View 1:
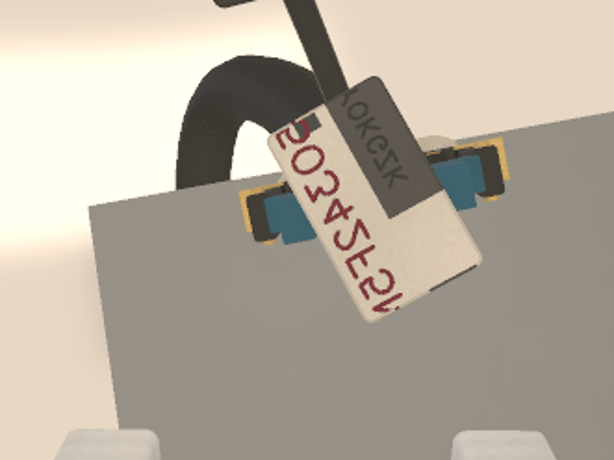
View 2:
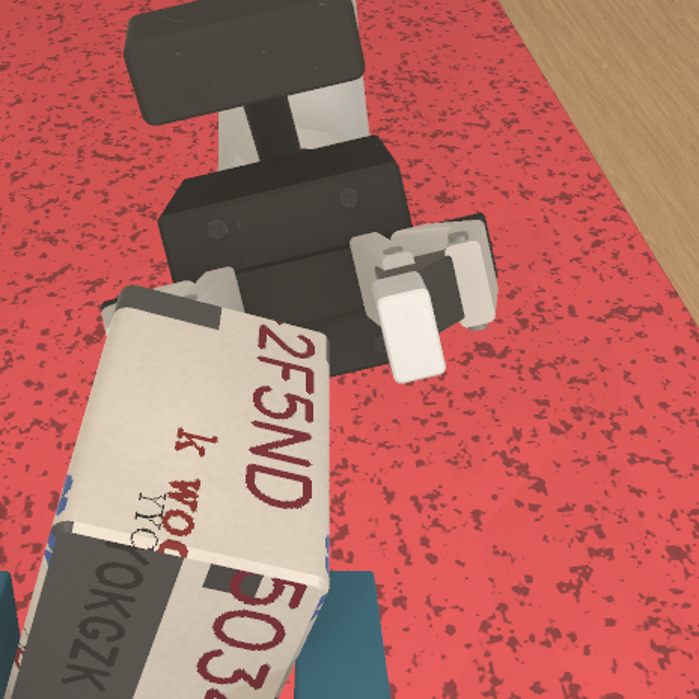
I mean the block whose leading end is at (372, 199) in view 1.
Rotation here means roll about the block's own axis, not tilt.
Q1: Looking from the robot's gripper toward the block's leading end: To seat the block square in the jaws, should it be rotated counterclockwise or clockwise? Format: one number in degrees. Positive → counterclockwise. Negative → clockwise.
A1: 18
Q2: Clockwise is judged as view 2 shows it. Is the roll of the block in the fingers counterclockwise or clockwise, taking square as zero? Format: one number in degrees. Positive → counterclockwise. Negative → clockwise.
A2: -18
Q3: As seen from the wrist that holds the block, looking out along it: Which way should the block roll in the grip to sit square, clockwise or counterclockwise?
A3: counterclockwise
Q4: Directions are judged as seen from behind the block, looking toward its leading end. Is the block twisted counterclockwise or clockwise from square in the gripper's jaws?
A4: clockwise
